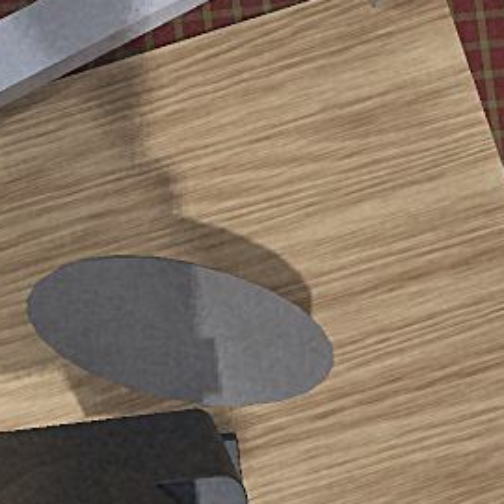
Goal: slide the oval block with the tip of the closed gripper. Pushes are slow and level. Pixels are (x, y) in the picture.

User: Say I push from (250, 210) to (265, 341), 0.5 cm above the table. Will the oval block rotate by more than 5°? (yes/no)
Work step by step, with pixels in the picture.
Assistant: In the picture, it goes mostly down.
The center of mass is at (177, 326).
The push's line passes right of the center of mass.
Pushing down, right of the center of mass, turns it clockwise.
Answer: yes
